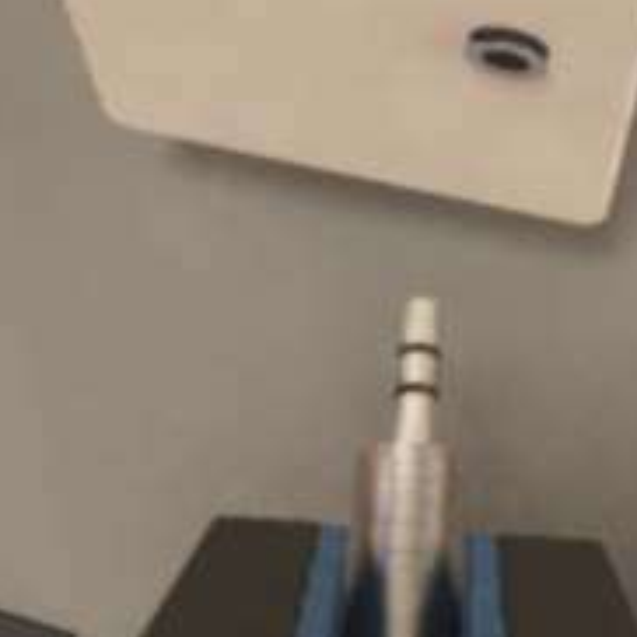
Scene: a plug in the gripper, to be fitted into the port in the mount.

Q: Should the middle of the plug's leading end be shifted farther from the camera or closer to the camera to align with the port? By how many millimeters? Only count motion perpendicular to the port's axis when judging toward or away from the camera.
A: 1.2 mm closer
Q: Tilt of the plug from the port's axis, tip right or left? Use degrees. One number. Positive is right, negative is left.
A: -9
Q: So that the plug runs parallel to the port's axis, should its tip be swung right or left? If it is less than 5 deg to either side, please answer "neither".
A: Right
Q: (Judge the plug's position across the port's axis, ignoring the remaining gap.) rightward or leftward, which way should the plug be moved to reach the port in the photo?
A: rightward
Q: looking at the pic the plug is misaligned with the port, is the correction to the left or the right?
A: to the right
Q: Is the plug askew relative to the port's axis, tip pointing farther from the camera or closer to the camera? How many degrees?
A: 11 deg farther
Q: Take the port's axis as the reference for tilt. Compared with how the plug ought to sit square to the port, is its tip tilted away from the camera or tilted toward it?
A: Away from the camera
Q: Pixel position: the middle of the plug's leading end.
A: [422, 305]
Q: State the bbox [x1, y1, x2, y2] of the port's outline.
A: [480, 49, 530, 71]
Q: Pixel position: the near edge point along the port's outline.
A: [508, 51]
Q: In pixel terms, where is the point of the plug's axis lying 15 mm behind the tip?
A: [411, 476]
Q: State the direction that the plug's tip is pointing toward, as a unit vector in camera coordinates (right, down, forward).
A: [0.06, -0.85, 0.52]
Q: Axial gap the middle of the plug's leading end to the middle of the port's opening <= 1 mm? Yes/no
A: No
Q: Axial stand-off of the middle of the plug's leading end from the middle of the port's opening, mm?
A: 22.1 mm
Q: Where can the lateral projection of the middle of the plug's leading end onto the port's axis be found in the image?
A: [448, 306]
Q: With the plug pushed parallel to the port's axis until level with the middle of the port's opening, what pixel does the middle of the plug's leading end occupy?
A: [480, 60]
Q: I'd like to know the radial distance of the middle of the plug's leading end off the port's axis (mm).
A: 2.4
